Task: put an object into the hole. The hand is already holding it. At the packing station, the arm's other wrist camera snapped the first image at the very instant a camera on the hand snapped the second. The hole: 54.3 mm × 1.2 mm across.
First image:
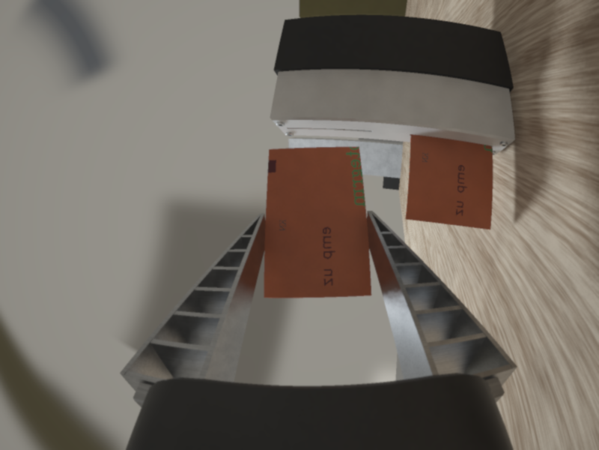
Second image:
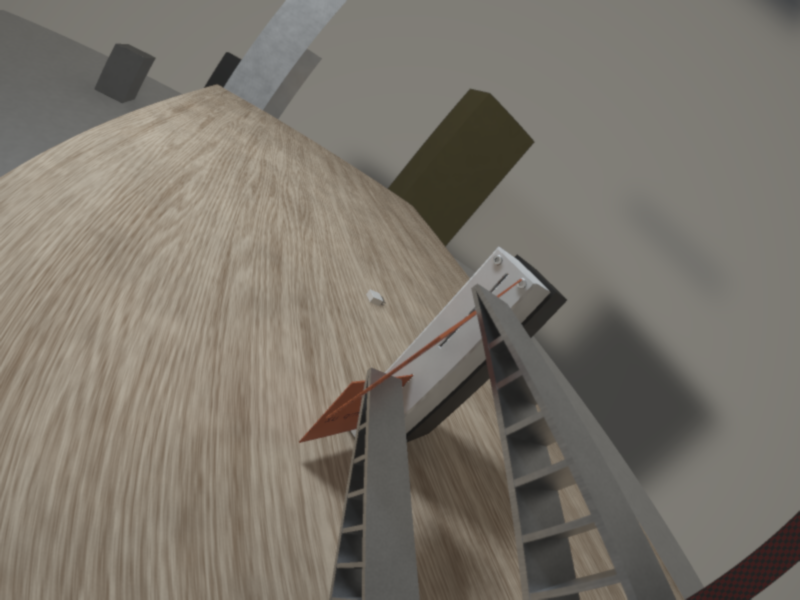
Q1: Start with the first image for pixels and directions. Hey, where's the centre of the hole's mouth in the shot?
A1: (328, 129)
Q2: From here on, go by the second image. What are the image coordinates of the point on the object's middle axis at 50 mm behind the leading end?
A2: (431, 345)
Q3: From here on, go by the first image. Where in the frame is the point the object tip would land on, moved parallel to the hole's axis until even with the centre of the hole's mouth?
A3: (316, 124)
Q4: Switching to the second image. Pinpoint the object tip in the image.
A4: (478, 312)
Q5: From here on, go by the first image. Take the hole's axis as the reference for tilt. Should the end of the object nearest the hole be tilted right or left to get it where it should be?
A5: right
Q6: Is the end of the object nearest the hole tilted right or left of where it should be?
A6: left
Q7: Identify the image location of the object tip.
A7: (314, 147)
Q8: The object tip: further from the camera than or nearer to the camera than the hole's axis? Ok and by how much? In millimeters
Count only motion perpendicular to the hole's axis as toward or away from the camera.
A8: Nearer, 6 mm
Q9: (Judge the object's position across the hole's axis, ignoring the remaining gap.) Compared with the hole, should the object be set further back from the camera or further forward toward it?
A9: Further back
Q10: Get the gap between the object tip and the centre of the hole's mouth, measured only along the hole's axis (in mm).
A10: 15 mm
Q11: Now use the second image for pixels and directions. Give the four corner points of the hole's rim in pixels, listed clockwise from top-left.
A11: (505, 274), (506, 276), (441, 346), (440, 344)
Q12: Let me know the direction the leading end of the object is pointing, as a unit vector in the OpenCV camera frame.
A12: [0.50, -0.21, 0.84]
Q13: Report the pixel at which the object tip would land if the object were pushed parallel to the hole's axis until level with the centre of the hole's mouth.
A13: (489, 314)
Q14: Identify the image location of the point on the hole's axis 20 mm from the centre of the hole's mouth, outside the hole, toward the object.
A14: (456, 308)
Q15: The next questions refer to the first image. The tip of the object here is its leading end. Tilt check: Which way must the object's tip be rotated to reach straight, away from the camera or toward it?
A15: The tip must be rotated 16° toward the camera.
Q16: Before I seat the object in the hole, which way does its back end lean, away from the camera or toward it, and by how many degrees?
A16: Toward the camera, by 16 degrees.
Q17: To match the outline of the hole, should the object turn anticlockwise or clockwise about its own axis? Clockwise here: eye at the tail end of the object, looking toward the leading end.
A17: Anticlockwise
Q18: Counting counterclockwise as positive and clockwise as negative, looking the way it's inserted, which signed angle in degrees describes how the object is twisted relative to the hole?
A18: -12°
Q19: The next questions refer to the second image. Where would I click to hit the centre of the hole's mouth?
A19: (472, 311)
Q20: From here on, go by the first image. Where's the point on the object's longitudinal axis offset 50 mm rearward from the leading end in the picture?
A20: (316, 228)
